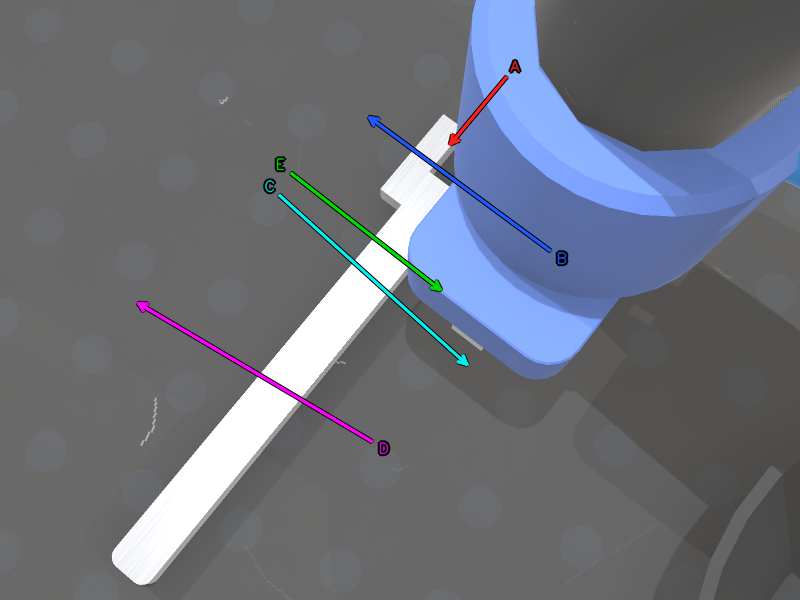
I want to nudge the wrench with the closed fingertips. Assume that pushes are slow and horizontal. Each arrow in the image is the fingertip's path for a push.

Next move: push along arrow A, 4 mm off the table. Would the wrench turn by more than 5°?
No
